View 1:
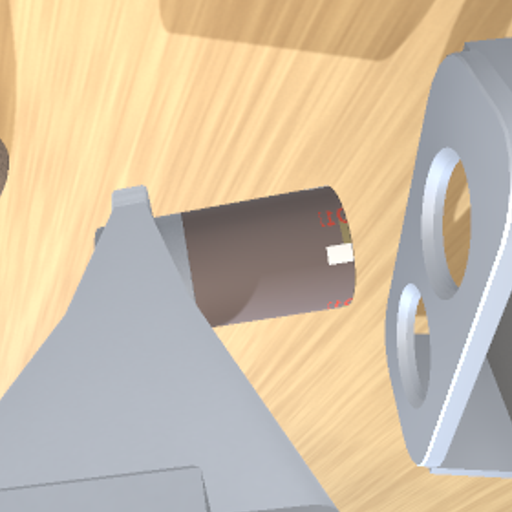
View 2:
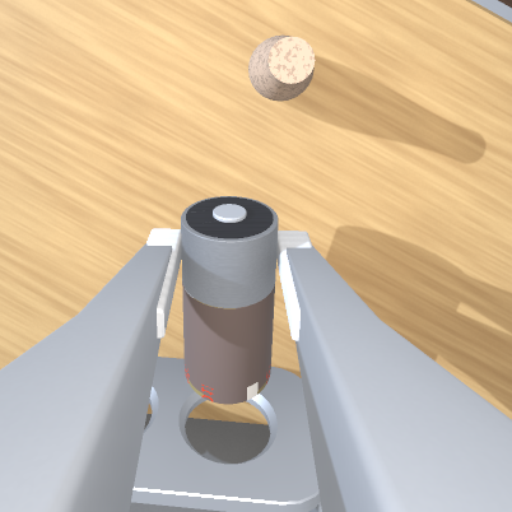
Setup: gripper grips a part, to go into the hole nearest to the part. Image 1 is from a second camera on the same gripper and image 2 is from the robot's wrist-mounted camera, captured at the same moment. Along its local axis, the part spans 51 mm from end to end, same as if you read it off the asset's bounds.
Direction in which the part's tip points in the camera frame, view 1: [0.98, -0.17, -0.14]

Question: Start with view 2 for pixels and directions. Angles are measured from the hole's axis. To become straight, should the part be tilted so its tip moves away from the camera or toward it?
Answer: It should be tilted so its tip moves toward the camera.

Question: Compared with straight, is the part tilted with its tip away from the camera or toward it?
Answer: It's tilted with its tip away from the camera.
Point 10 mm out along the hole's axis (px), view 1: (390, 227)
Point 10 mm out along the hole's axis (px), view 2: (229, 389)
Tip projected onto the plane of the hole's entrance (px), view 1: (447, 242)
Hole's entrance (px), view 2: (228, 418)
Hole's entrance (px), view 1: (443, 224)

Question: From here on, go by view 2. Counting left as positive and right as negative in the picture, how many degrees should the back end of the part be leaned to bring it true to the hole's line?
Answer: -2.2°

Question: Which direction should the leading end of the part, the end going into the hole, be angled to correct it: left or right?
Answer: left
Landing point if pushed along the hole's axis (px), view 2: (223, 429)

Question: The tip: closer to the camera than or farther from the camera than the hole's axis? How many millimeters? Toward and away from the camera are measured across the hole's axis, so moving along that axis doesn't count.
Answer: Closer, 4 mm

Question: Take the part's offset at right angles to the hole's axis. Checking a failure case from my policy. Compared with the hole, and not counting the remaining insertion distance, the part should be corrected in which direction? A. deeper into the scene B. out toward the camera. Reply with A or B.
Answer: A
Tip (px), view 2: (227, 365)
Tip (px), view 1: (336, 246)
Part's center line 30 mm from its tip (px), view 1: (196, 270)
